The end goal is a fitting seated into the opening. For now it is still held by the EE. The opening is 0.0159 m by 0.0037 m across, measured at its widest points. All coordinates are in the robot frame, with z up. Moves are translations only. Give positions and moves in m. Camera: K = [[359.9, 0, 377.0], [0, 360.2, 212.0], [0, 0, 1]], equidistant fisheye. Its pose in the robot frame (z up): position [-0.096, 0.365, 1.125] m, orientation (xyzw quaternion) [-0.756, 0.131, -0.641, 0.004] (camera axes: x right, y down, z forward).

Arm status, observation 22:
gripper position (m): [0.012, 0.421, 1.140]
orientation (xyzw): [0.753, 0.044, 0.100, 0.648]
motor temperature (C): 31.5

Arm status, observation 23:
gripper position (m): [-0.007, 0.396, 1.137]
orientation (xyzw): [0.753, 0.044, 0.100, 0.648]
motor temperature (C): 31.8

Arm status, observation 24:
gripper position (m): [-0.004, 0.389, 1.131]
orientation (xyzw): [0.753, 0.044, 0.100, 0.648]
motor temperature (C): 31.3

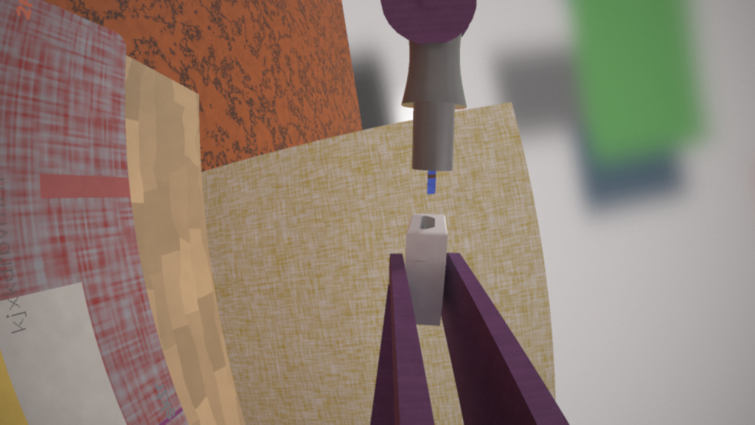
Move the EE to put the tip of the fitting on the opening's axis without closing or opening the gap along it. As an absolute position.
[-0.004, 0.389, 1.131]
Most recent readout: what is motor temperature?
31.3 C
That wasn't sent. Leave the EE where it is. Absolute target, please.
[-0.004, 0.389, 1.131]
